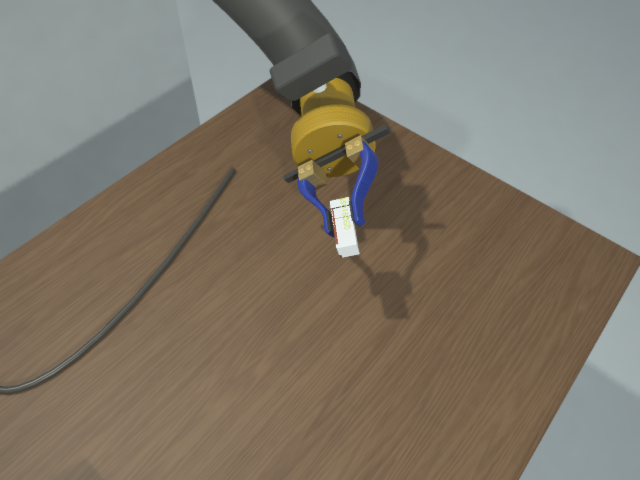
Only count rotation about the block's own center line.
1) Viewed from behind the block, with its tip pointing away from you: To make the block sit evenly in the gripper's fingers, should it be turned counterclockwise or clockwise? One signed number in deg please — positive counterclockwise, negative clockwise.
-21
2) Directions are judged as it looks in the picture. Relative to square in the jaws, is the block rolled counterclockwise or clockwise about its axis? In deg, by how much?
21° clockwise
